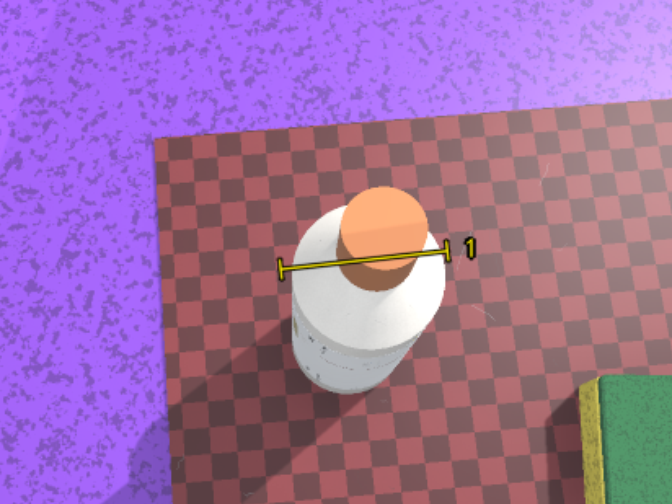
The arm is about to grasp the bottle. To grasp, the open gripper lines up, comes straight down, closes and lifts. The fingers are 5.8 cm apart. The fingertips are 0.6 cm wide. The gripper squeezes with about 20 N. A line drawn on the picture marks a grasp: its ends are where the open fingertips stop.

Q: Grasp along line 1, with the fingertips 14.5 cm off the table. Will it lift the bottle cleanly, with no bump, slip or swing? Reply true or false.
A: true
